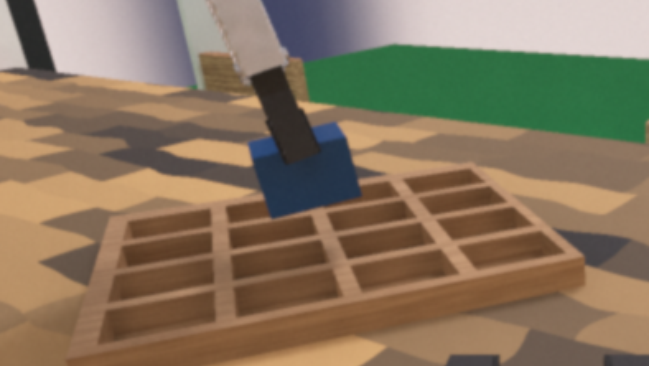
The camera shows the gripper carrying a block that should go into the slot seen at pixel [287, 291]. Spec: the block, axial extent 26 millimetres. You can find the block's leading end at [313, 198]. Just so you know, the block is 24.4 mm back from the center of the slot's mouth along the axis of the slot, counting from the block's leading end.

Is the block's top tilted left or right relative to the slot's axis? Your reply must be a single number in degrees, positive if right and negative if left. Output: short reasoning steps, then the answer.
Lower end at [313, 198]
10 mm back along its center line: [306, 176]
If it were straight, that would be at [309, 175]
The difference has a component of 2.4 px left
At about 2.45 px/mm, that's 2.4 / 2.45 = 1.0 mm
Its top leans asin(1.0 / 10) = 6° that way, so its lower end points right
=> -6

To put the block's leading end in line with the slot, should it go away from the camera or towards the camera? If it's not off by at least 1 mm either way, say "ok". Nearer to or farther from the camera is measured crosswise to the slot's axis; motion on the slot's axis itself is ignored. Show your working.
Lower end at [313, 198], slot at [287, 291]
Gap along the axis ≈ 24.4 mm
Pushed straight in, it lands at [323, 251]
Its miss has a component of 33.9 px away from the camera
Scale that way ≈ 0.88 px/mm
Offset = 33.9 / 0.88 = 38.5 mm
=> Towards

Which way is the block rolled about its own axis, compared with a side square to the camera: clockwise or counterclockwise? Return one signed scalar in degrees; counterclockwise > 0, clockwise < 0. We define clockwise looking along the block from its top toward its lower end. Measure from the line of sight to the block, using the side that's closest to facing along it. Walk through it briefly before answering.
Across its lower end, its midline runs from [270, 209] to [355, 187]
Square to the camera, that would run from [269, 209] to [355, 188]
So it's rolled about 2° counterclockwise
=> 2
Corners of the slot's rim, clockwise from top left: [233, 287], [332, 268], [343, 296], [236, 317]
